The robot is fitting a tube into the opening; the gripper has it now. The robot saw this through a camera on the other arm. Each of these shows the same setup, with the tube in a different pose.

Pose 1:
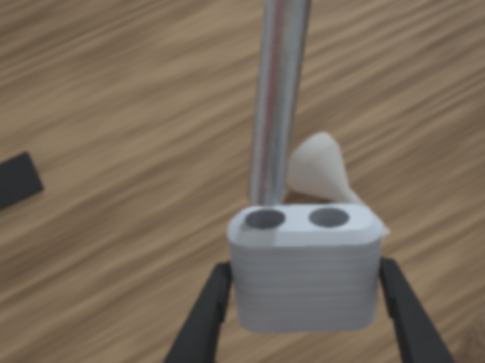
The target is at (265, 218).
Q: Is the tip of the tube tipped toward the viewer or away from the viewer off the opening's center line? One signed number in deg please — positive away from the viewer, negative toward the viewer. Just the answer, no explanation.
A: 4
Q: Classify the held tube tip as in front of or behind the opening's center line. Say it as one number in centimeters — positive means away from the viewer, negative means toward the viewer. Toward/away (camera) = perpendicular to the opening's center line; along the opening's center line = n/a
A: 0.01
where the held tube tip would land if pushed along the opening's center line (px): (266, 218)

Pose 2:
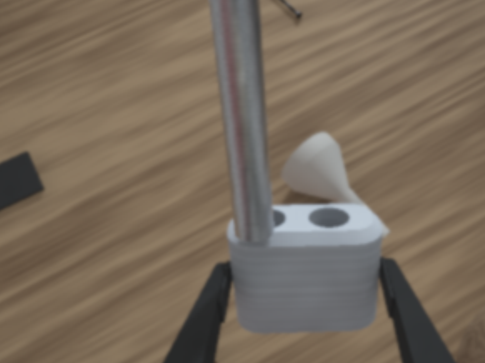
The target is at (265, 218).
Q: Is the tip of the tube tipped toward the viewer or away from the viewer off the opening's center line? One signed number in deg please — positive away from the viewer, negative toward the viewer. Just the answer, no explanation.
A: 0
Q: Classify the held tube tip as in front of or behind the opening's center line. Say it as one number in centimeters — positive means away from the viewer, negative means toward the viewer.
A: -0.77
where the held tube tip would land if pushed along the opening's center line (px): (255, 236)

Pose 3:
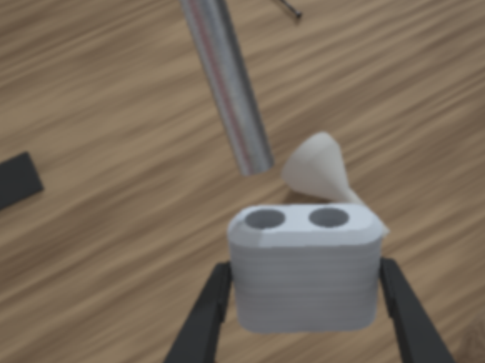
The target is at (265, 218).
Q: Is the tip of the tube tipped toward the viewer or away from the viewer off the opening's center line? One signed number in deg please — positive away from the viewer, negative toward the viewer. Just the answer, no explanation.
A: -4
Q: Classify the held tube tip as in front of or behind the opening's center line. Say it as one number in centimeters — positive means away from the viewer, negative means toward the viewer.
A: 0.11
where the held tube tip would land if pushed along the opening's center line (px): (261, 216)

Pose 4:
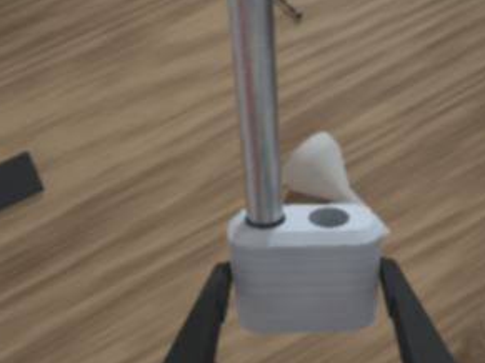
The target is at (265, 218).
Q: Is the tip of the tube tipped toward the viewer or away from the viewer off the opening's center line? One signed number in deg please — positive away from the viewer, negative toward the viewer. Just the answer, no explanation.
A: 0
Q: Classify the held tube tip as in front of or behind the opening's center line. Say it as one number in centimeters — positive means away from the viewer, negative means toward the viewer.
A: -0.04
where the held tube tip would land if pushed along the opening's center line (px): (265, 219)

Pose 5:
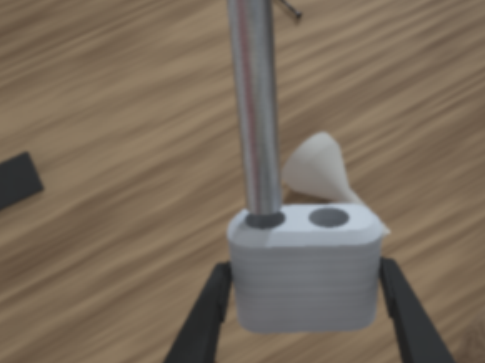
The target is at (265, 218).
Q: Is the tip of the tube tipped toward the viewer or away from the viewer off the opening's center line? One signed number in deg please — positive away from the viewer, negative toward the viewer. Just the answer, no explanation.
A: 0
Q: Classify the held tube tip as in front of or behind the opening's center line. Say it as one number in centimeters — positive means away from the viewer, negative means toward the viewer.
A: 0.00
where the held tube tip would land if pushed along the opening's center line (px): (265, 218)

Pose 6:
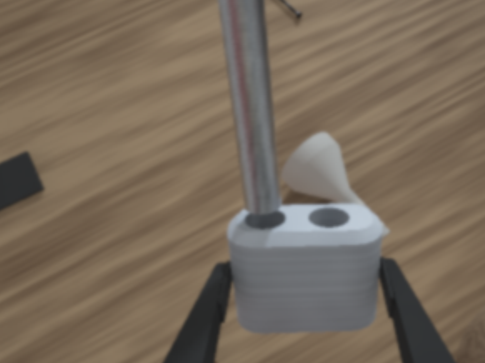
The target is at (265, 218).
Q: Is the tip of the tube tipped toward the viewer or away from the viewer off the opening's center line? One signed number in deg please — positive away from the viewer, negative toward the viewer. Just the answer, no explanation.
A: 1
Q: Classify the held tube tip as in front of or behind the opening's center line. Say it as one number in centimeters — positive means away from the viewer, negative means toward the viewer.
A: -0.03
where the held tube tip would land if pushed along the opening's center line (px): (264, 219)

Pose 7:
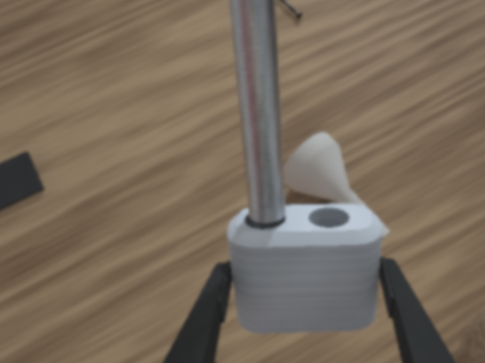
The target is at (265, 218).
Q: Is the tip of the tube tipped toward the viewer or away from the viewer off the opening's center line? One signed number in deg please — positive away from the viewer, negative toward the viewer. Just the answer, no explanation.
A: 0
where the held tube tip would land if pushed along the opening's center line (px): (267, 218)

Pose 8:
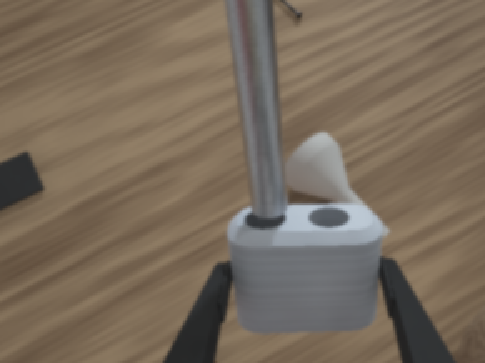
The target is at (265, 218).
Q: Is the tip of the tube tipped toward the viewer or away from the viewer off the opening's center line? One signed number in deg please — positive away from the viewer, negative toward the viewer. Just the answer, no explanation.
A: 7
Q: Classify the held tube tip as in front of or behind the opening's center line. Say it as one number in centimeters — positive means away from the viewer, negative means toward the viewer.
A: 0.07
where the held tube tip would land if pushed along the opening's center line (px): (270, 216)
